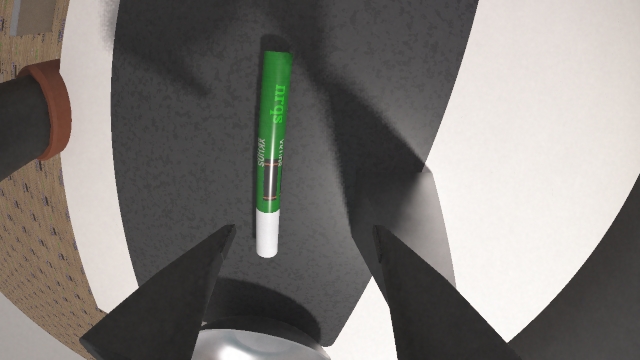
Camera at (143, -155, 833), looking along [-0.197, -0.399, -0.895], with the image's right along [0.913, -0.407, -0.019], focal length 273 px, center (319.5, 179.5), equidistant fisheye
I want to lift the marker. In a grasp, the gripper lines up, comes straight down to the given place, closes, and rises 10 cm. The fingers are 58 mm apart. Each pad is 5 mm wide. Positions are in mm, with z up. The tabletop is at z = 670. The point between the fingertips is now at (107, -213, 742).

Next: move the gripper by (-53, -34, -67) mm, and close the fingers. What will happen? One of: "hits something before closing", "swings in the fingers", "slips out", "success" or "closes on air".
success

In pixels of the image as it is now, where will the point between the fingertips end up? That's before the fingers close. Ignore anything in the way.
(265, 230)
